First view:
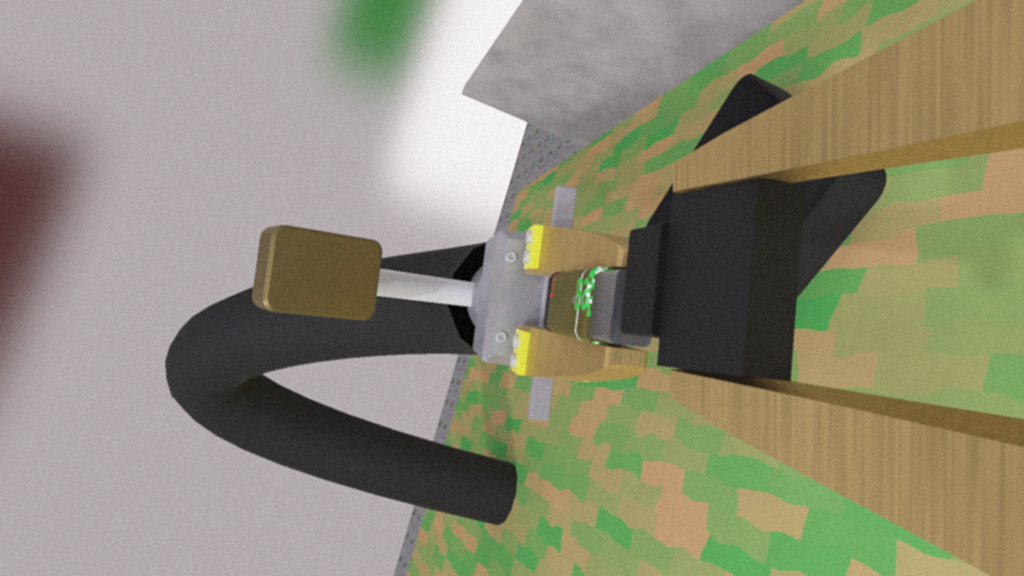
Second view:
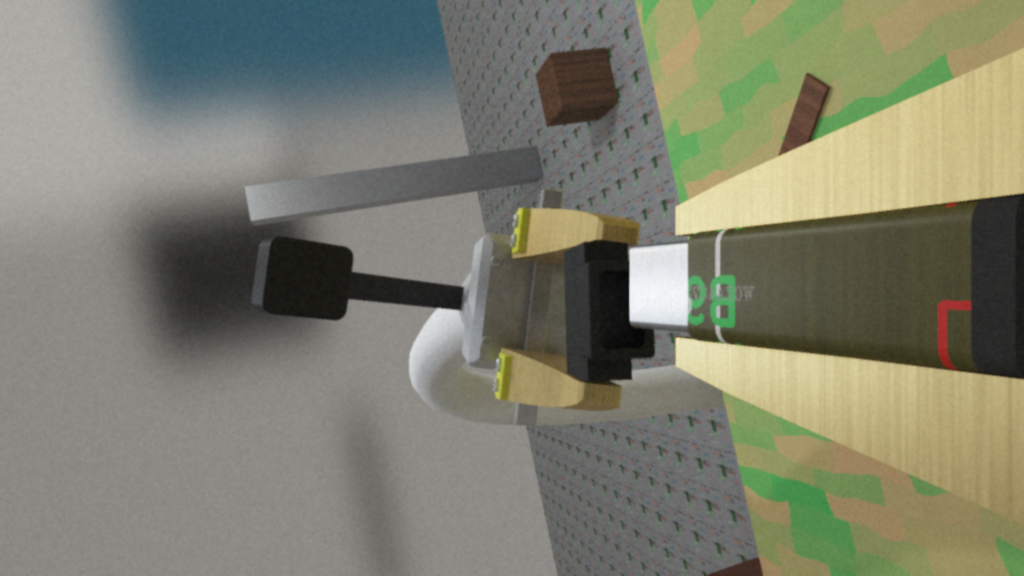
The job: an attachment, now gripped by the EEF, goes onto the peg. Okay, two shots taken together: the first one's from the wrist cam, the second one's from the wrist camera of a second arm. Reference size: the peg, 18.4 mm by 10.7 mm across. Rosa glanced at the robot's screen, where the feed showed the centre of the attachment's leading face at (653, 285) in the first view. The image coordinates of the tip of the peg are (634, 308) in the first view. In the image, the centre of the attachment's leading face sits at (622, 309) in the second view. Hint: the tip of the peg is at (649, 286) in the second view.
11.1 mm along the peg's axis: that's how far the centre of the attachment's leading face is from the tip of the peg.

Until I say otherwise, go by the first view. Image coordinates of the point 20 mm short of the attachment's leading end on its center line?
(714, 282)

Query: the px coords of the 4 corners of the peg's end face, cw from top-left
(617, 268), (659, 274), (650, 348), (608, 343)

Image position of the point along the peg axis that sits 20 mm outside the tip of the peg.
(663, 310)

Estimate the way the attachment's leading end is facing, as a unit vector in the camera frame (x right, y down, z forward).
[-0.43, 0.03, 0.90]

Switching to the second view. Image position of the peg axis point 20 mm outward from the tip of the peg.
(601, 286)

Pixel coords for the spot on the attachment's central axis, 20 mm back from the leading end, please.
(599, 311)

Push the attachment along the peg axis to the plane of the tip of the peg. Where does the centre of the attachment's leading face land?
(650, 311)

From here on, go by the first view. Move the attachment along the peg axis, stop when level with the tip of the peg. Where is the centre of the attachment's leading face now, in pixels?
(637, 286)

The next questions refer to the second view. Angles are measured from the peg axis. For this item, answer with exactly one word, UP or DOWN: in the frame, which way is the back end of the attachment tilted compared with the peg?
DOWN

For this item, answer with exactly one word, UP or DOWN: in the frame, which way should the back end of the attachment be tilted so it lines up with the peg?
UP

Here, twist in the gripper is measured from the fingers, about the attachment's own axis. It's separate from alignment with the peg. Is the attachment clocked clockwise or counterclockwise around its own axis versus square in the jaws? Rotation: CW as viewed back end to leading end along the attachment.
Clockwise

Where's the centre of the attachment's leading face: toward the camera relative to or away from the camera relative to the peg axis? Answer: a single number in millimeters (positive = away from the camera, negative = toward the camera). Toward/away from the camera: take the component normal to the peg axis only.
0.4

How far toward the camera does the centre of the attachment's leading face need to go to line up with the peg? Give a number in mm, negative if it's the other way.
0.4

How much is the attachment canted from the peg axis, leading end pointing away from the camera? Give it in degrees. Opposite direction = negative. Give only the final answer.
-17

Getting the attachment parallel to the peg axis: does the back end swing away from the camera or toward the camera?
Toward

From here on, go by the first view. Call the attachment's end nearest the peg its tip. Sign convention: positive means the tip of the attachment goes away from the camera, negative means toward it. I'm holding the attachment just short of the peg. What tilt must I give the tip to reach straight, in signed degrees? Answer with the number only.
17
